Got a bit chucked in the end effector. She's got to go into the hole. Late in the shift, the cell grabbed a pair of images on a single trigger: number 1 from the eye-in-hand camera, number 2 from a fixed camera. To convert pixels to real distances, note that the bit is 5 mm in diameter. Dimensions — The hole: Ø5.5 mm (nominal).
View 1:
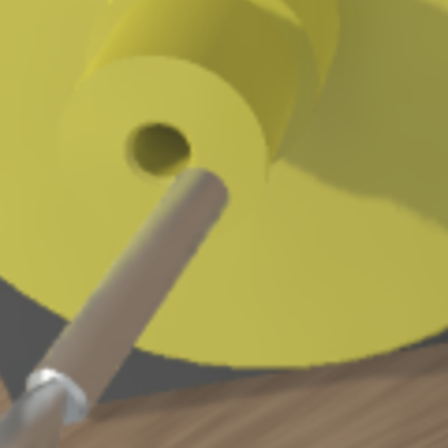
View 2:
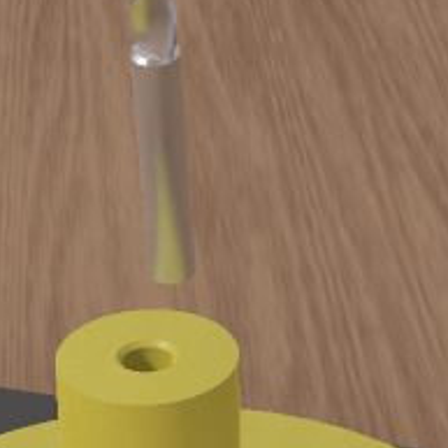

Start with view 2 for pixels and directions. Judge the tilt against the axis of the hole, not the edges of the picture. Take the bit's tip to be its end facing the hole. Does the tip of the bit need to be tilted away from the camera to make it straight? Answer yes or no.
no

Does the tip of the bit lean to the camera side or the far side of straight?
It leans to the far side, by 11°.

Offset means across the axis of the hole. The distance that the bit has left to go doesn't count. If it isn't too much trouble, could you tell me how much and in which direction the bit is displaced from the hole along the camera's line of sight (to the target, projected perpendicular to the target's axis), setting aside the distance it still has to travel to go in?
4.7 mm away from the camera

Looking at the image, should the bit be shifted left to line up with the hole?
Yes

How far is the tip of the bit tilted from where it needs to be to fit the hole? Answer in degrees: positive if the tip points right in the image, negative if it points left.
+2°

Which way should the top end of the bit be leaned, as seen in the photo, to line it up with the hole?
Right

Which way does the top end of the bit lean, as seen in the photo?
Left
